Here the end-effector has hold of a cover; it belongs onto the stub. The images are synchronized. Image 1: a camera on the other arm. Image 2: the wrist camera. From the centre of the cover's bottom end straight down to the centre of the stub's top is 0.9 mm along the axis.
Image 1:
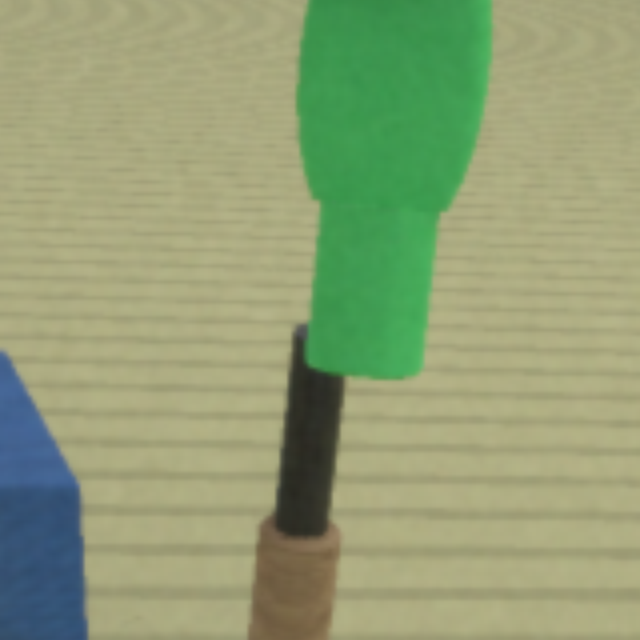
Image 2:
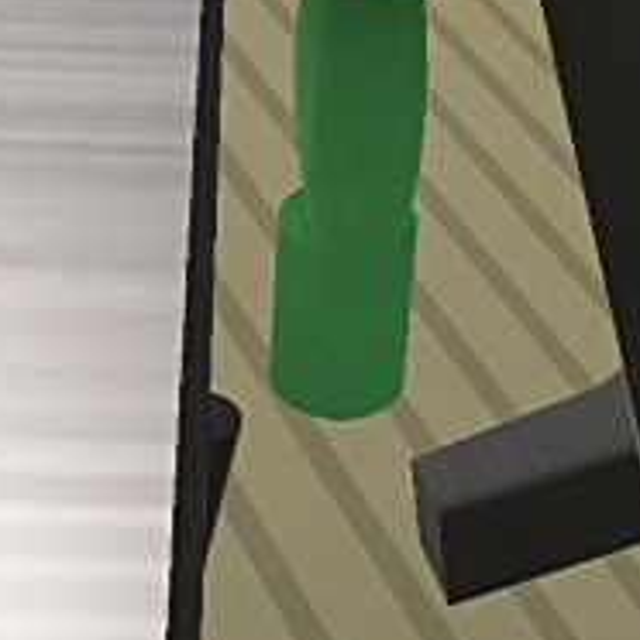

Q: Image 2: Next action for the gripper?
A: Swing the cover's top 9° right and 4° away from the camera, pivoting on its lower end. Move the cover 8.4 mm left and 6.7 mm toward the camera. Then guide it straight on.
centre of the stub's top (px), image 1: (322, 332)
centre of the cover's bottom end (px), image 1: (363, 367)
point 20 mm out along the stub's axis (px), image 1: (346, 116)
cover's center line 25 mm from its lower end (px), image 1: (393, 67)
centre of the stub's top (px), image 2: (205, 413)
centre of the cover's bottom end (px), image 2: (336, 379)
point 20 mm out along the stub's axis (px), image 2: (267, 168)
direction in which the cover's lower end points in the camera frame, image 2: [-0.06, 0.93, 0.37]
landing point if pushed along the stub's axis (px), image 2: (333, 390)
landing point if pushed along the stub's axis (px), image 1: (361, 377)
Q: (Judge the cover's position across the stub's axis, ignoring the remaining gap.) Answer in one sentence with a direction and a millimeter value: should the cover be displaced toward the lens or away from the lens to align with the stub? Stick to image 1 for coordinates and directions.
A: It should be displaced 10.0 mm away from the lens.
